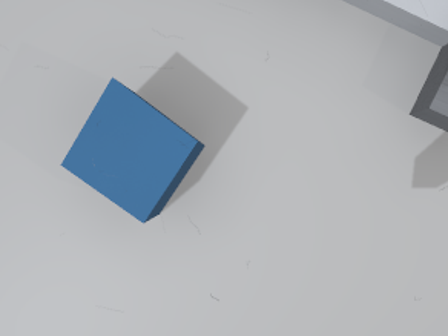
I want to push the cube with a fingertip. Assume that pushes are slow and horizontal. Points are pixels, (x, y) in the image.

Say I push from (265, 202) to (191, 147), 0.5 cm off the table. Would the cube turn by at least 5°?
Yes
